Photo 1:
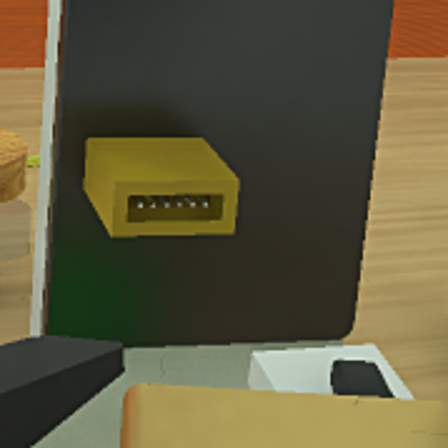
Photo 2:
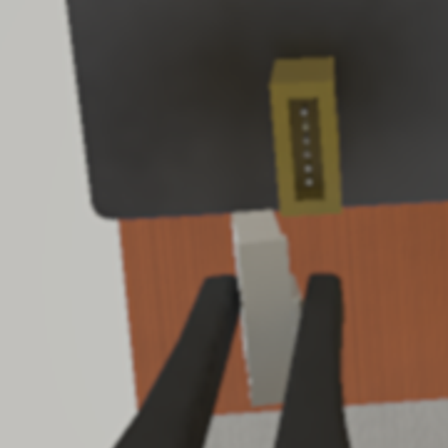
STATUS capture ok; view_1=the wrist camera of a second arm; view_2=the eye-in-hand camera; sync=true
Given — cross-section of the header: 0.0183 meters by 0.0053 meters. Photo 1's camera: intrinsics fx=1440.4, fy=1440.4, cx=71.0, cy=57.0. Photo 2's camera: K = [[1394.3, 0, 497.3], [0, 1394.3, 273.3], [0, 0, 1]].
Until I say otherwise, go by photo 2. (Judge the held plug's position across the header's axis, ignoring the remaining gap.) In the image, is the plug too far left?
Yes

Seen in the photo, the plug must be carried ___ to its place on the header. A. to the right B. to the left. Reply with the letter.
A

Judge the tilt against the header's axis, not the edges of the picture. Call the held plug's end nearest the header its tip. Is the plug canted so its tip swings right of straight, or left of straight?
Left

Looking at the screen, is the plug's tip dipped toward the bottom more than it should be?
Yes

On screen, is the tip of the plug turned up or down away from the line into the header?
down

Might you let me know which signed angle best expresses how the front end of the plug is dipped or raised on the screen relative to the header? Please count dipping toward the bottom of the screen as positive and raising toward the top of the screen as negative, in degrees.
+3°
